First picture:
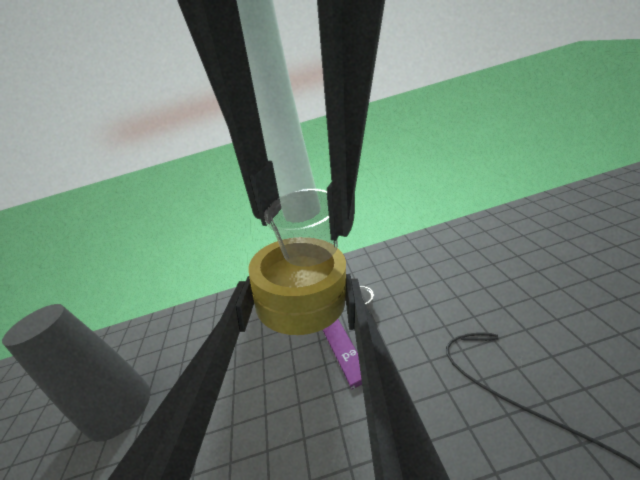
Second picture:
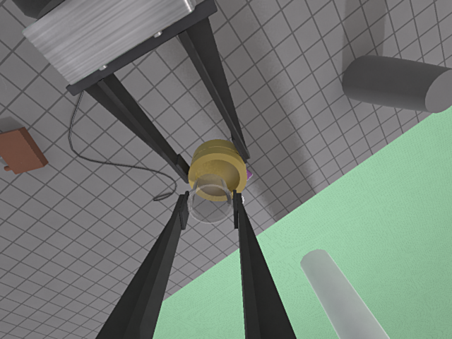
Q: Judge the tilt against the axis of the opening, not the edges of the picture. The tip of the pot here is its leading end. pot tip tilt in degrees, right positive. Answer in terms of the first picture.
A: 8
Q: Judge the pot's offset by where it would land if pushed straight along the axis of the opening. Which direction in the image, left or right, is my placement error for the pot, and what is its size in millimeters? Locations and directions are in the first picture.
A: Right, 6.3 mm
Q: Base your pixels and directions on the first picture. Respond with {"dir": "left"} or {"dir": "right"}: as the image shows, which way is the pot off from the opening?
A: {"dir": "right"}
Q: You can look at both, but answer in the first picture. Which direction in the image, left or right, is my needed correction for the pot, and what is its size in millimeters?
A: Left, 6.3 mm
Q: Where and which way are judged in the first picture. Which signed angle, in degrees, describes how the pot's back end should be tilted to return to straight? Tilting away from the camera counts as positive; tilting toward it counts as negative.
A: +4°
